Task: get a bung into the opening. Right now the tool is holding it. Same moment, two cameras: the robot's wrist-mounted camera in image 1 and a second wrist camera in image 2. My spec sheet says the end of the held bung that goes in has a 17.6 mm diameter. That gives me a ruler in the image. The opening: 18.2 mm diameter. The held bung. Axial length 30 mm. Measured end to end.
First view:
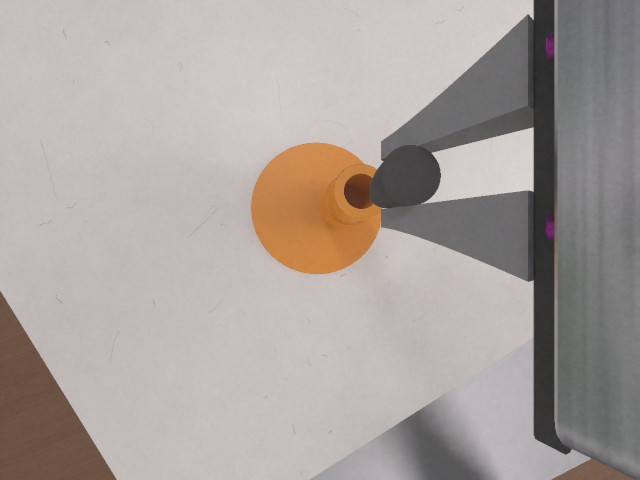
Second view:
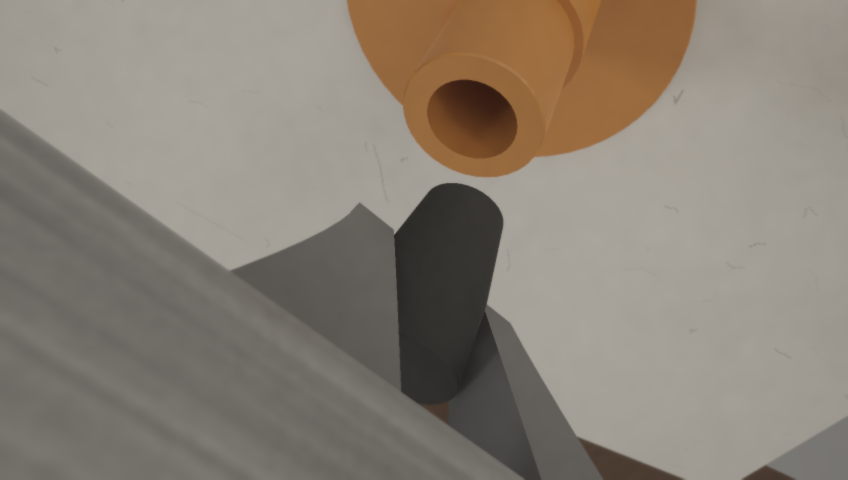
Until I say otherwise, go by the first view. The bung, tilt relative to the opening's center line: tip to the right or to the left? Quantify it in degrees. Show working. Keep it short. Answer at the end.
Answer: Tip at (384, 191)
20 mm back along its center line: (400, 181)
If it were straight, that would be at (403, 182)
The difference has a component of 2.3 px to the left
At about 2.82 px/mm, that's 2.3 / 2.82 = 0.8 mm
Its rear end leans asin(0.8 / 20) = 2° that way, so its tip points to the right
=> 2 deg right
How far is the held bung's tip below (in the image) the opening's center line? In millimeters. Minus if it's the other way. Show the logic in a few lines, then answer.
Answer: Tip at (384, 191), opening at (361, 191)
Gap along the axis ≈ 25.4 mm
Pushed straight in, it lands at (369, 200)
Its miss has a component of 8.6 px toward the bottom of the picture
Scale that way ≈ 1.95 px/mm
Offset = 8.6 / 1.95 = 4.4 mm
=> +4.4
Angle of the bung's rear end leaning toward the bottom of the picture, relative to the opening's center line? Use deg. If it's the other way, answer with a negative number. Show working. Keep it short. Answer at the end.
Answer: Tip at (384, 191)
20 mm back along its center line: (400, 181)
If it were straight, that would be at (403, 182)
The difference has a component of 0.5 px toward the top of the picture
At about 2.9 px/mm, that's 0.5 / 2.9 = 0.2 mm
Its rear end leans asin(0.2 / 20) = 1° that way, so its tip points toward the bottom of the picture
=> -1
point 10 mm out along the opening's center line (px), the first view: (366, 187)
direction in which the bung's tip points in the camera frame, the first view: [-0.05, 0.01, 1.00]
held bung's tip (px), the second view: (463, 214)
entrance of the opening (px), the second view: (471, 121)
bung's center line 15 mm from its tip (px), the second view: (430, 283)
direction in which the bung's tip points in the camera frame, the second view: [0.36, -0.71, 0.60]
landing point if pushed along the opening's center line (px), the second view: (502, 124)
